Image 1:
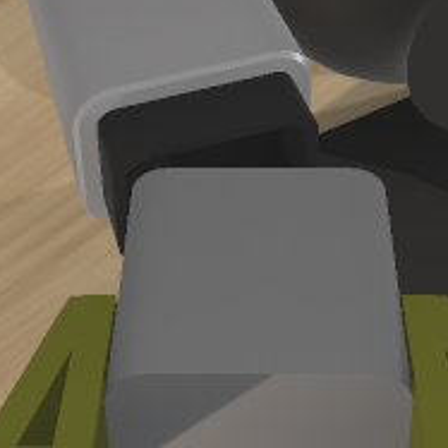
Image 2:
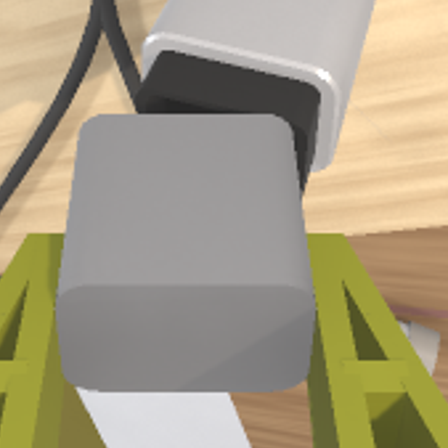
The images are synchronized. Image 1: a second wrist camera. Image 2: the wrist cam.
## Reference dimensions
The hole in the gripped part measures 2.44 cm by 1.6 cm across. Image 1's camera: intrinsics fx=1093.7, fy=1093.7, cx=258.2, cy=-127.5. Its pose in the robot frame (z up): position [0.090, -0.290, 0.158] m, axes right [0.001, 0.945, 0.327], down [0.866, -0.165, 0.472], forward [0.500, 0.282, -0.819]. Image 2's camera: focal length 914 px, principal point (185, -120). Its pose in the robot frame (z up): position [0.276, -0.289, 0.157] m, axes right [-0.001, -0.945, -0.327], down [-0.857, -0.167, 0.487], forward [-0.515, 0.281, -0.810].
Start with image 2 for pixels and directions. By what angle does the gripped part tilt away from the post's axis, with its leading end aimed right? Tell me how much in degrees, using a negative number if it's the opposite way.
-18
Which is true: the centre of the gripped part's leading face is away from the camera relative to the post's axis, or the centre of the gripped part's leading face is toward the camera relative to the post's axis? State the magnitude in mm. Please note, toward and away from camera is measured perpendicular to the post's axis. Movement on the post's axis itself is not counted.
toward, 0.8 mm
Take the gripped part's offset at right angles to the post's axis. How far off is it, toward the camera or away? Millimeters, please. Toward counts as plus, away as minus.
+0.8 mm
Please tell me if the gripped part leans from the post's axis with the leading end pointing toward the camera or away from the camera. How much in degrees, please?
away, 6°
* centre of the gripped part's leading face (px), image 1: (258, 228)
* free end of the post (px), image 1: (219, 188)
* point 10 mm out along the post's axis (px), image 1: (247, 255)
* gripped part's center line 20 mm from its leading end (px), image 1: (258, 396)
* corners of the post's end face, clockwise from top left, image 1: (110, 163), (319, 112), (315, 210), (119, 263)
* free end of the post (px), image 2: (218, 147)
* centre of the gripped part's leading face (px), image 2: (185, 164)
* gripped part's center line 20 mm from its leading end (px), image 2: (185, 305)
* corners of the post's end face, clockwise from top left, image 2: (135, 84), (309, 127), (301, 209), (138, 164)
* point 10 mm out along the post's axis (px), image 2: (194, 205)
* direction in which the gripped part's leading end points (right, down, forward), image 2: [0.00, -0.51, 0.86]
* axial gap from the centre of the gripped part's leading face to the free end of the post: 5.6 mm
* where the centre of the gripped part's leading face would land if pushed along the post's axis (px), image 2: (199, 134)
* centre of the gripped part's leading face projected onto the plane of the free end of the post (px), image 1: (242, 192)
